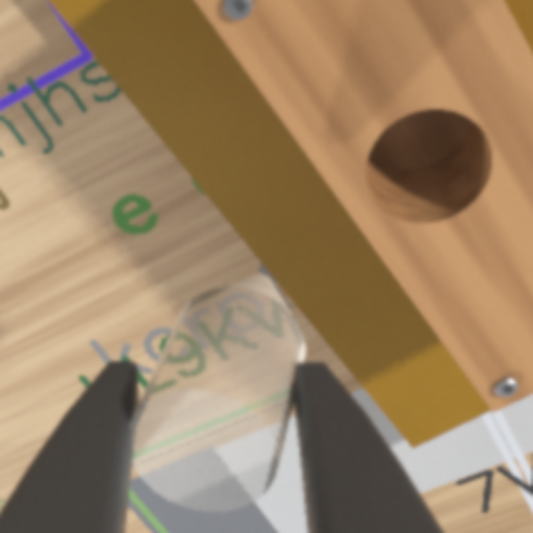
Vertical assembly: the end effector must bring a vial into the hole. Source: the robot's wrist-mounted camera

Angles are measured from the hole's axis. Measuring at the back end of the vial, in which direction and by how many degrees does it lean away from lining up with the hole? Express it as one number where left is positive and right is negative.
+9°
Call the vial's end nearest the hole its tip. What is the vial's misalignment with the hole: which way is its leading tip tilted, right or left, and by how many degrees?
Right, 9 degrees
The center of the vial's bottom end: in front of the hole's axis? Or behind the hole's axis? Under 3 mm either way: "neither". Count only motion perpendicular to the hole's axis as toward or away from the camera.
behind
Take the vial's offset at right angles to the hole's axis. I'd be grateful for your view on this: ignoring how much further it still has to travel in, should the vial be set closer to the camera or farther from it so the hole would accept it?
closer
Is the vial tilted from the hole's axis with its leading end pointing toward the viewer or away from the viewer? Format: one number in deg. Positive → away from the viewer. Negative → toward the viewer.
6
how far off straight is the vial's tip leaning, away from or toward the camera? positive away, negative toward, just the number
+6°
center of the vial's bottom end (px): (258, 286)
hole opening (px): (428, 168)
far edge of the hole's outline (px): (433, 222)
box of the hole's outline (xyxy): [366, 108, 492, 223]
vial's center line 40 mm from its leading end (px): (213, 418)
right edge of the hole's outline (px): (492, 157)
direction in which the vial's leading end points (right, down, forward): [0.17, -0.56, 0.81]
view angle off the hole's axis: 29 degrees
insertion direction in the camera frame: [-0.01, -0.63, 0.77]
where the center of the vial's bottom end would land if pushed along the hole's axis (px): (257, 242)
